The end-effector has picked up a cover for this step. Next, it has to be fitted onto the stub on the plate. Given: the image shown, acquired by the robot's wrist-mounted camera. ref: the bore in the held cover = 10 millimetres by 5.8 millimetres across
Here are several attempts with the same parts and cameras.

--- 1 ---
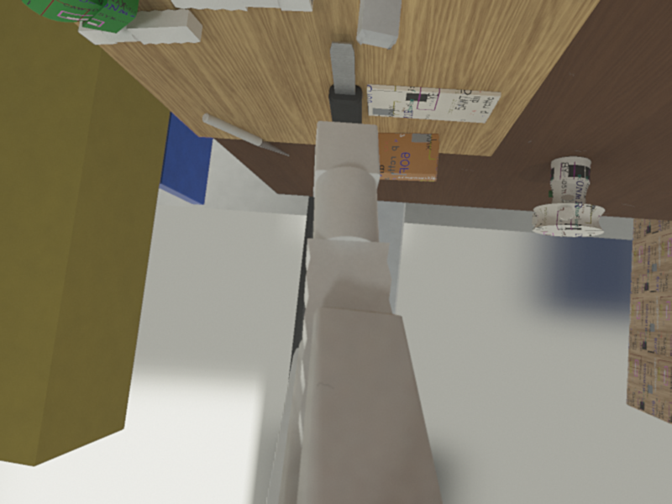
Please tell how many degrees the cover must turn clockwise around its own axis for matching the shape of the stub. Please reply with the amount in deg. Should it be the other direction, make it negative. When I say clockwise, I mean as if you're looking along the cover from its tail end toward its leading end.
8
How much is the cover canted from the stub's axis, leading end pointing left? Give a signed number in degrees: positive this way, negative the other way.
5
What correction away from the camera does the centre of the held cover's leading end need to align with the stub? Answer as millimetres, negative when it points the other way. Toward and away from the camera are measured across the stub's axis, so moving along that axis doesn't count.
0.6
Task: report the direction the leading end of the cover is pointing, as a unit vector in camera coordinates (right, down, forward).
[0.01, -0.85, 0.52]
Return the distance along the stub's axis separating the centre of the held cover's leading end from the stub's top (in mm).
24.6

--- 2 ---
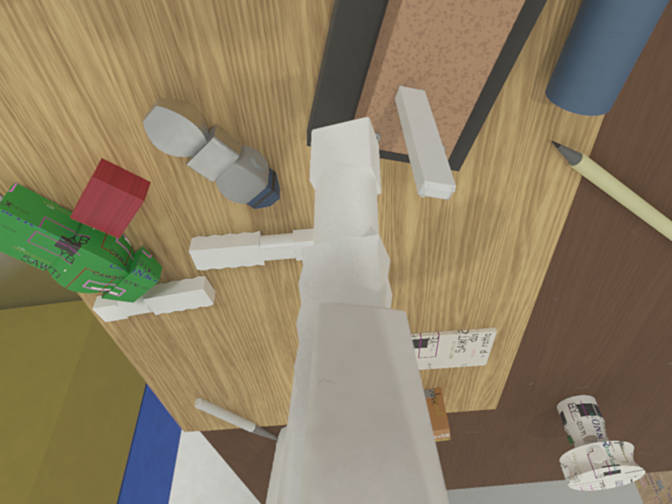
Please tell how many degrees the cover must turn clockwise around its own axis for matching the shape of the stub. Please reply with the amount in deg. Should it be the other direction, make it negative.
31
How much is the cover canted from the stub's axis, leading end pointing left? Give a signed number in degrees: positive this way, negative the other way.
-5
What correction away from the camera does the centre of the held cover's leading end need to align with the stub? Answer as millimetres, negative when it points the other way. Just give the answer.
26.1
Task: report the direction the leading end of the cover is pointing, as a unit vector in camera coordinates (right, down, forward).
[0.01, -0.85, 0.52]
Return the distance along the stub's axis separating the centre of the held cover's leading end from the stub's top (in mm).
2.4

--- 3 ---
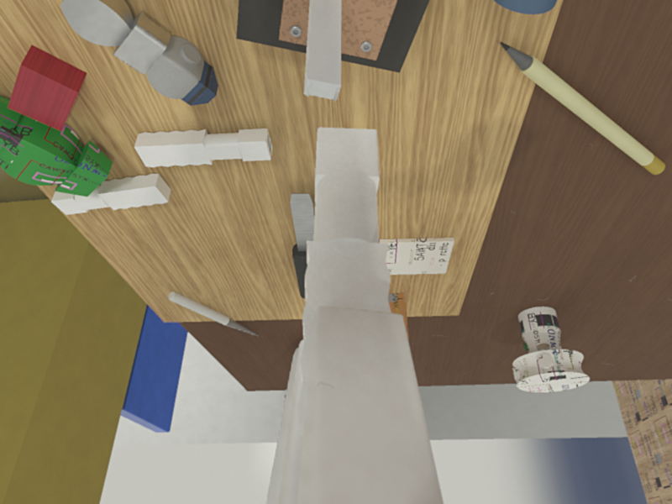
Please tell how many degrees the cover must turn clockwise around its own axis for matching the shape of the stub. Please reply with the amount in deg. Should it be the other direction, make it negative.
11
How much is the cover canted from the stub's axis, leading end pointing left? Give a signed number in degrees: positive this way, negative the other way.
0
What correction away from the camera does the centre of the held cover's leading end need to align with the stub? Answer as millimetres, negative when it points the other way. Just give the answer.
2.3
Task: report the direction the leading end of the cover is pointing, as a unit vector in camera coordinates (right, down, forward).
[0.01, -0.84, 0.55]
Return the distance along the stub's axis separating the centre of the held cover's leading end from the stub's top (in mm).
20.5

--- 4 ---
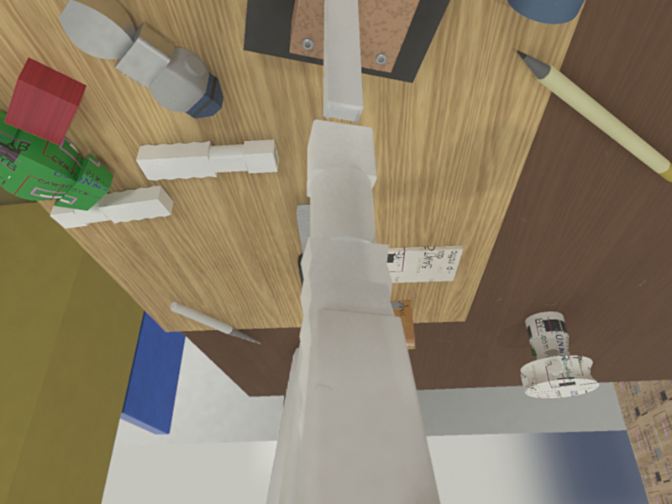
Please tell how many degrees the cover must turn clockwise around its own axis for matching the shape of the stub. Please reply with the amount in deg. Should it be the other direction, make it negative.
1
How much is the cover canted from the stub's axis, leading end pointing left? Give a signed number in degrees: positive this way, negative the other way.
1
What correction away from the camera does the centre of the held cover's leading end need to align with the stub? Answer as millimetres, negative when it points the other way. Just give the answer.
1.7
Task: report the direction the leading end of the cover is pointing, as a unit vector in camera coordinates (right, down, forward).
[-0.02, -0.85, 0.52]
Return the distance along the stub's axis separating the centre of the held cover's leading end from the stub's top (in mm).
9.6

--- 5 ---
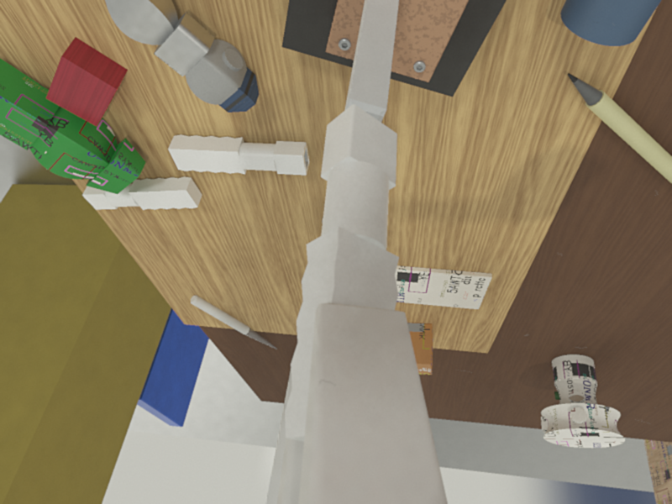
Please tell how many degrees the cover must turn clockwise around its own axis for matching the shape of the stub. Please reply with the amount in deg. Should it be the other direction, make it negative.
-27
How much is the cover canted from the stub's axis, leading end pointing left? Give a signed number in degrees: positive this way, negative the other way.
3
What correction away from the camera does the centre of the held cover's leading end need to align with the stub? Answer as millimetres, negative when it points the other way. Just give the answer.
-0.2
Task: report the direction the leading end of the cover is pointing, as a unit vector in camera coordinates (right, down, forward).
[0.08, -0.87, 0.48]
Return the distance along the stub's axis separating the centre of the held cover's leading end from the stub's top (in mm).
4.6

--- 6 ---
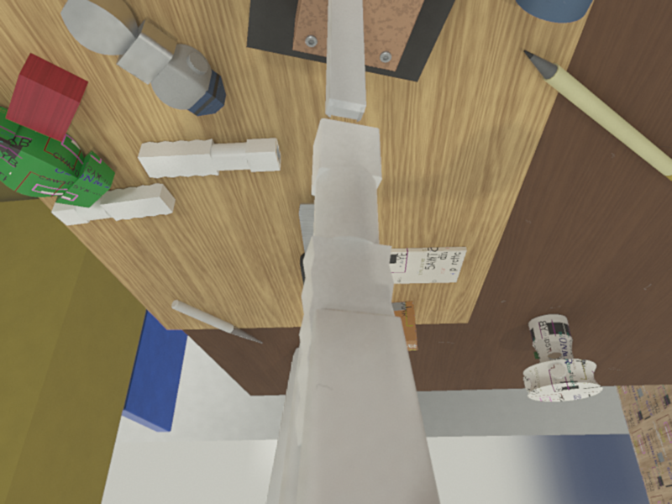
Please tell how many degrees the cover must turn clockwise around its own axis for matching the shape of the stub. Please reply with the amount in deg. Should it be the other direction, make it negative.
0
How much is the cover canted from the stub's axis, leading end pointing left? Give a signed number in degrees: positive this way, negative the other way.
0
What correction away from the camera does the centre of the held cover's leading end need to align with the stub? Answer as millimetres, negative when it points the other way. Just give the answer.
0.0
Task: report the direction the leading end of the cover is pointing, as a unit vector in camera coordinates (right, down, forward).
[0.01, -0.85, 0.52]
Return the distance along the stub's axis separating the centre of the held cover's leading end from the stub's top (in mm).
8.2

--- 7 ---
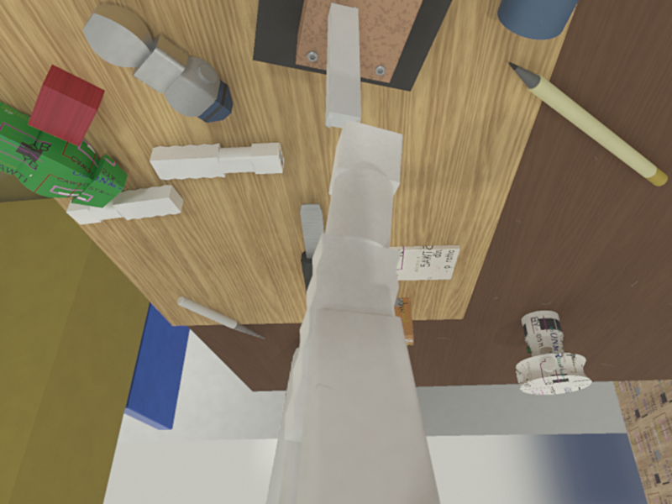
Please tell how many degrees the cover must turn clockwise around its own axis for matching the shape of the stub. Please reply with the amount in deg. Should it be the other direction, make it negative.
0
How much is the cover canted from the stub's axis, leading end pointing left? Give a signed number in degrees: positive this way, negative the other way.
-7
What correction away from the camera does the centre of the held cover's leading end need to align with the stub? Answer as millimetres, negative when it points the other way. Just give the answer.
12.0
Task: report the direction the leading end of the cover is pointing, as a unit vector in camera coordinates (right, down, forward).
[0.12, -0.84, 0.53]
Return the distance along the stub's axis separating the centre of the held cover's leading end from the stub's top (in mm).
18.1
